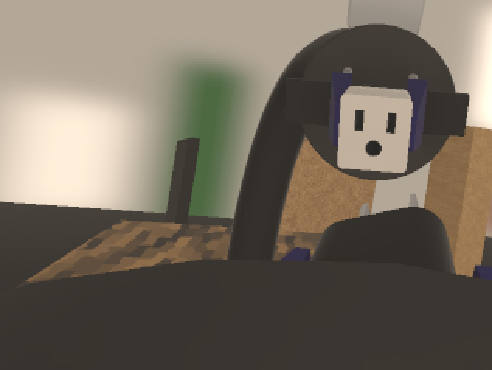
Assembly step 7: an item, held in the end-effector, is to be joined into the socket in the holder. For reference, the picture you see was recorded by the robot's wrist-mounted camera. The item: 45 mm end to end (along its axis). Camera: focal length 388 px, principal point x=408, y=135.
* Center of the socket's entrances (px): x=374, y=134
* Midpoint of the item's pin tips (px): x=395, y=226
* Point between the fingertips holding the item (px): x=389, y=294
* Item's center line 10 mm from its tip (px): x=393, y=247
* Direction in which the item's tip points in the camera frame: [0.02, -0.28, 0.96]
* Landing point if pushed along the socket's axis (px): x=393, y=160
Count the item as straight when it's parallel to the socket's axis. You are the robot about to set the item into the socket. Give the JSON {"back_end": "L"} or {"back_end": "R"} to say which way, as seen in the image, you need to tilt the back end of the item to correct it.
{"back_end": "R"}
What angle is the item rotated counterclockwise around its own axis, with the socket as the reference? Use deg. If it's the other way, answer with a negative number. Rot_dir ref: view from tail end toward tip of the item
+19
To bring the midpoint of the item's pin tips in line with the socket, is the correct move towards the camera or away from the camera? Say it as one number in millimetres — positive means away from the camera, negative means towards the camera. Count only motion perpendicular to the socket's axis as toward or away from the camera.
-10.5
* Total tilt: 5°
